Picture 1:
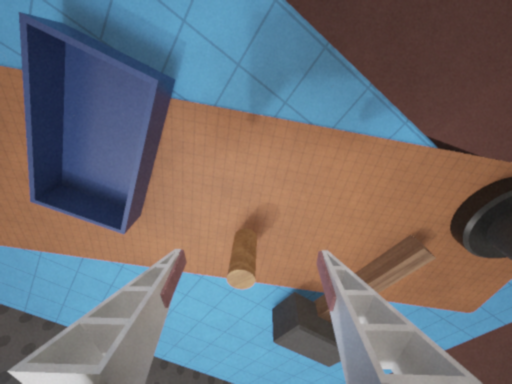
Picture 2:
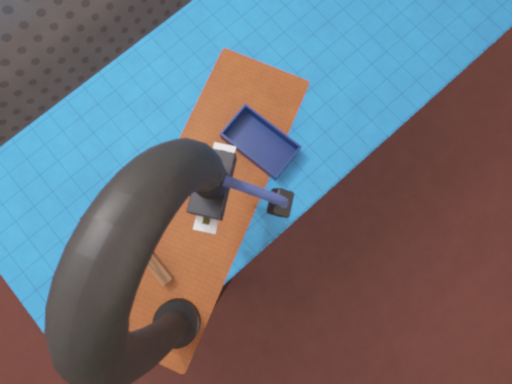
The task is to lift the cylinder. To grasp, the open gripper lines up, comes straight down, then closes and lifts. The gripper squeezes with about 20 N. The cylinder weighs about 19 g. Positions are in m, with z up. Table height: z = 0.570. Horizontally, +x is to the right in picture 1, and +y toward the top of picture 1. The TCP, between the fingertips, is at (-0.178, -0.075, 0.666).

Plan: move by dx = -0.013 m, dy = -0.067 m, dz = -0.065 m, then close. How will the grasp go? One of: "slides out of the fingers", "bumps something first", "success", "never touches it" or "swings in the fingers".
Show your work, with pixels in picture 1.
Open fingertips: (203, 255) and (280, 256)
Their height above the table: 0.031 m
Way in: clear.
The fingers overlap it by 0.027 m from their tips.
Width at the pads: 0.026 m
Once gripped, the pads press on it head-on.
Weight: about 19 g
Center of mass: (243, 256), 0.002 m horizontally from the middle of where it's gripped
The pads can hold that.
Answer: success

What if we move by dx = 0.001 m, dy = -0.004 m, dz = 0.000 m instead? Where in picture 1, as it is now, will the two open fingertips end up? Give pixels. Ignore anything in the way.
(188, 260) and (318, 262)

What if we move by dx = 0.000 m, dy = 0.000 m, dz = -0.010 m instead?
(190, 244) and (313, 245)

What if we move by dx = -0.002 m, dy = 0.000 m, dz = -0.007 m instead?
(185, 247) and (311, 248)

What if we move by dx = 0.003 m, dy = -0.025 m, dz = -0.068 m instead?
(216, 221) and (300, 221)

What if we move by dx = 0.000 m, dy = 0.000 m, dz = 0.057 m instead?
(136, 368) and (351, 375)

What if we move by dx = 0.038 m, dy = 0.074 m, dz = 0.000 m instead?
(243, 135) and (431, 133)

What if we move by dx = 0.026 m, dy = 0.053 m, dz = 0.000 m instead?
(221, 178) and (387, 177)

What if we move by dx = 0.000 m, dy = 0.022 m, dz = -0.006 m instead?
(183, 220) and (320, 221)
